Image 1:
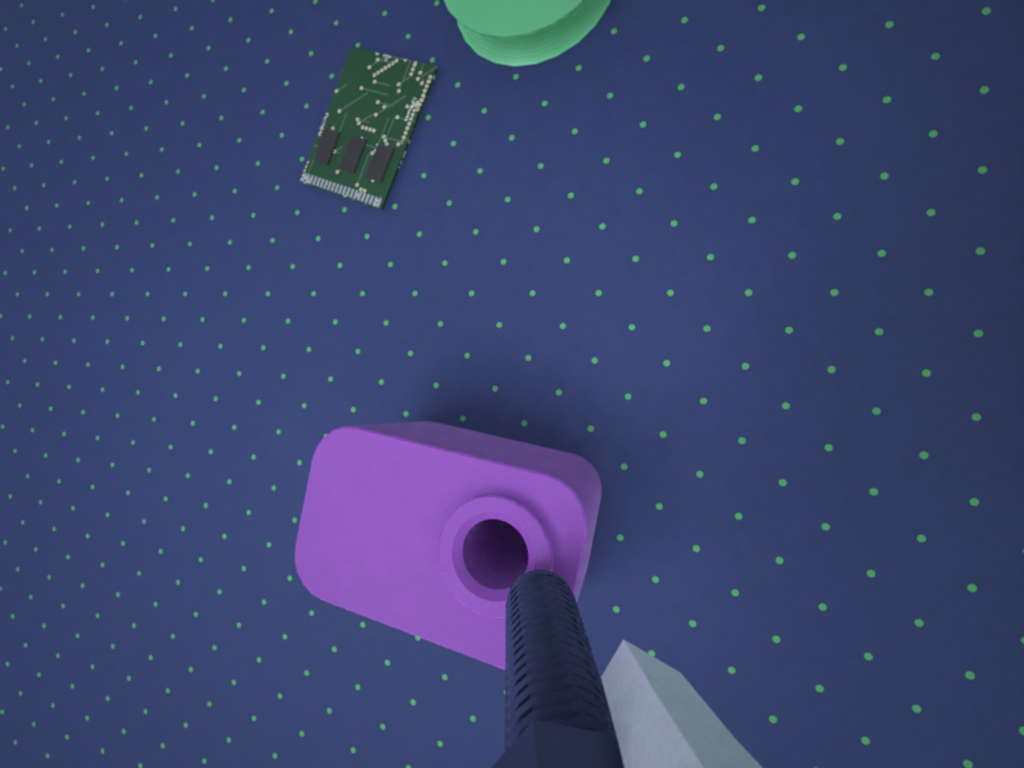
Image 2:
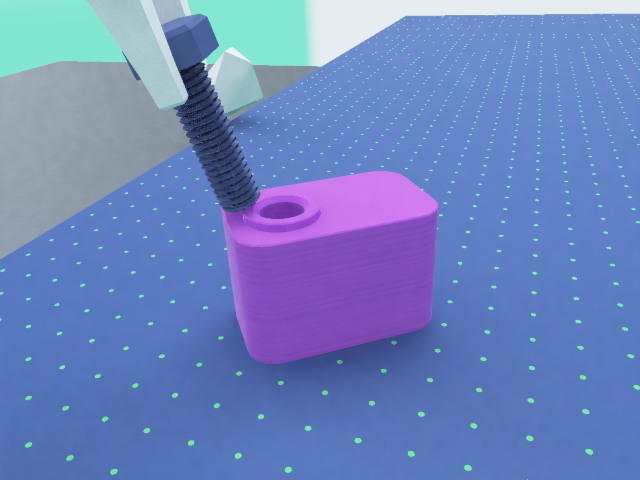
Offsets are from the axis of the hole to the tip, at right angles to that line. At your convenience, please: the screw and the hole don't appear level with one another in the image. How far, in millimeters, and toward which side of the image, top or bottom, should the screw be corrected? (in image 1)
Toward the top, 9 mm

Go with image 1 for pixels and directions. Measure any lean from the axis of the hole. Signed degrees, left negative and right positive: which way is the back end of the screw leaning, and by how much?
+15.7°

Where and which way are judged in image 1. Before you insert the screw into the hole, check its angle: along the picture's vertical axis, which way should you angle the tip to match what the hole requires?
Down

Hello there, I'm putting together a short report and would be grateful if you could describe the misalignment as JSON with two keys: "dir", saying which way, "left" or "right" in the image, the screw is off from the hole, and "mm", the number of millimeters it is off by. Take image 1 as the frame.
{"dir": "right", "mm": 12}

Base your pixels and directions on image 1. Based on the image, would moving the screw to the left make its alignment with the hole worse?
No
